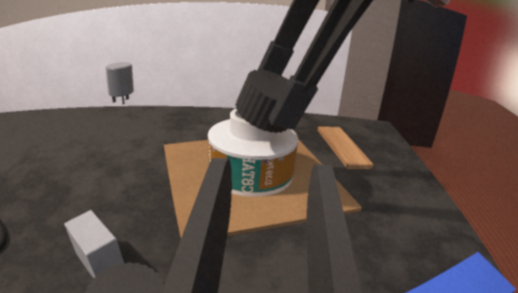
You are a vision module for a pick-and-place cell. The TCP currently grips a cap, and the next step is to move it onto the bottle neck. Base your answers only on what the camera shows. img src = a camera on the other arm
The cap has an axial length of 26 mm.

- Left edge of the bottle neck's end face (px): x=231, y=112

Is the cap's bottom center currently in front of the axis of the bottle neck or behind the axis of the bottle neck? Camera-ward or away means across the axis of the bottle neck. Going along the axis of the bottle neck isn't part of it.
In front
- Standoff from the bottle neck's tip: 9.4 mm
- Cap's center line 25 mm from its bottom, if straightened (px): x=265, y=82
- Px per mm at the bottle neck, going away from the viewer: 0.4
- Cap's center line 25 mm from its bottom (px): x=276, y=87
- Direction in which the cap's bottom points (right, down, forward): [-0.39, 0.63, 0.67]
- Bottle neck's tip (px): x=254, y=113
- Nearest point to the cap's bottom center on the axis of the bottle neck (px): x=255, y=103
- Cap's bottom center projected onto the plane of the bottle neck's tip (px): x=262, y=124

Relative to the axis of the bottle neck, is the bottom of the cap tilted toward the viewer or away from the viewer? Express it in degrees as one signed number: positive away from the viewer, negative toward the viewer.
+11

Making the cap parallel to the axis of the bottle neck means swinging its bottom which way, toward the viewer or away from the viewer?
Toward
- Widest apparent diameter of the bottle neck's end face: 47 px
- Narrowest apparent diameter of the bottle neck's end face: 17 px

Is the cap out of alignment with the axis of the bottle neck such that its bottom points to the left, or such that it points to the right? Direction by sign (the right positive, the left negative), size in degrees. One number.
-19

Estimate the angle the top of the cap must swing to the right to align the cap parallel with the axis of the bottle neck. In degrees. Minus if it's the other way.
-19
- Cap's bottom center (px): x=263, y=113
